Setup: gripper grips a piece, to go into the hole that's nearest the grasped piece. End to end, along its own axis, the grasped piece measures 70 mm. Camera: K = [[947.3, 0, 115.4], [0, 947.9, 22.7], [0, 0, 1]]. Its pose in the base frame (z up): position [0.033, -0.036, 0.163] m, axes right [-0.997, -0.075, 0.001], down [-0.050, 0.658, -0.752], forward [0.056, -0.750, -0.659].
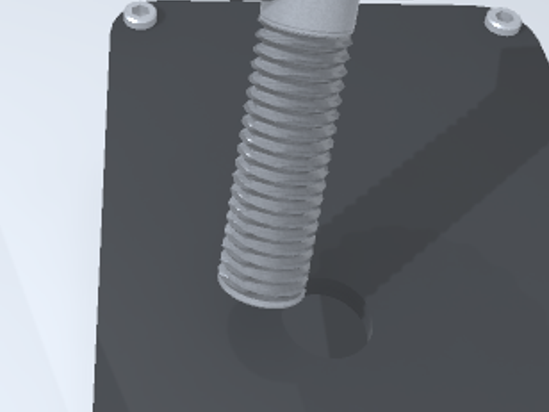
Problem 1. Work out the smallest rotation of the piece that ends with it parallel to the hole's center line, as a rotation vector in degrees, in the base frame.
[-27, 5, 0]

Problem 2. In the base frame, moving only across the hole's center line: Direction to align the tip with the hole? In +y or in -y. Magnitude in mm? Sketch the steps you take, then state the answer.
Move right ≈ 9.3 mm, along [-0.97, 0.25, 0.00]
Move away from the camera ≈ 2.7 mm, along [-0.25, -0.97, 0.00]
y: 9.3 × 0.25 + 2.7 × -0.97 = -0.3 mm
So: -y, 0.3 mm

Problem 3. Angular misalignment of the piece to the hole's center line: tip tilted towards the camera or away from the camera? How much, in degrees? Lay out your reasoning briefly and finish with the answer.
If it were straight, the piece would be seen about 34° from end-on
It's seen about 62° from end-on
Its top leans 62 - 34 = 28° away from the camera, so its tip points towards the camera
So: Towards, 28 degrees

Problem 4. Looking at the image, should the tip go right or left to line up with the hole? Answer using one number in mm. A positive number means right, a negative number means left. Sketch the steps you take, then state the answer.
Tip at x=260, y=286, hole at x=326, y=316
Gap along the axis ≈ 6.6 mm
Pushed straight in, it lands at x=255, y=314
Its miss has a component of 70.2 px left
Scale that way ≈ 7.52 px/mm
Offset = 70.2 / 7.52 = 9.3 mm
So: 9.3

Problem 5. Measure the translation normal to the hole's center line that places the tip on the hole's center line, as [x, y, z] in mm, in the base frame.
[-9.7, -0.3, 0.0]

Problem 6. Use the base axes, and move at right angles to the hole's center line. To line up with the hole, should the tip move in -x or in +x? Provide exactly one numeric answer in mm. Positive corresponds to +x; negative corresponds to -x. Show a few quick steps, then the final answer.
Move right ≈ 9.3 mm, along [-0.97, 0.25, 0.00]
Move away from the camera ≈ 2.7 mm, along [-0.25, -0.97, 0.00]
x: 9.3 × -0.97 + 2.7 × -0.25 = -9.7 mm
So: -9.7
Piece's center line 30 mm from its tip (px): x=297, y=71
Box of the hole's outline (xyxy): [281, 278, 372, 358]
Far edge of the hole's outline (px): x=333, y=279
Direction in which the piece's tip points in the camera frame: [-0.12, 0.96, 0.24]
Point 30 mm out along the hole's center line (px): x=364, y=175
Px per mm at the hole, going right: 7.6
